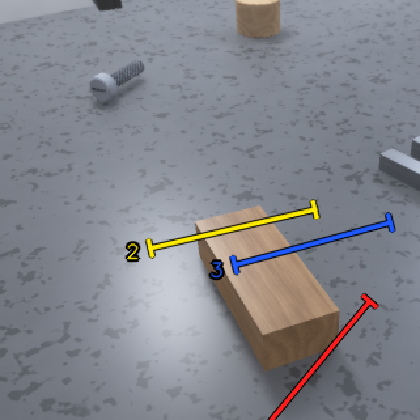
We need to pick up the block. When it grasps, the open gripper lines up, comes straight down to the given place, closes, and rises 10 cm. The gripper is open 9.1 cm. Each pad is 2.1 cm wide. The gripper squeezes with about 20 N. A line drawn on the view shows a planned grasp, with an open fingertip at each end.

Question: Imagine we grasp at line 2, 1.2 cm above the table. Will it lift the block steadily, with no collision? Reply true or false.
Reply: true
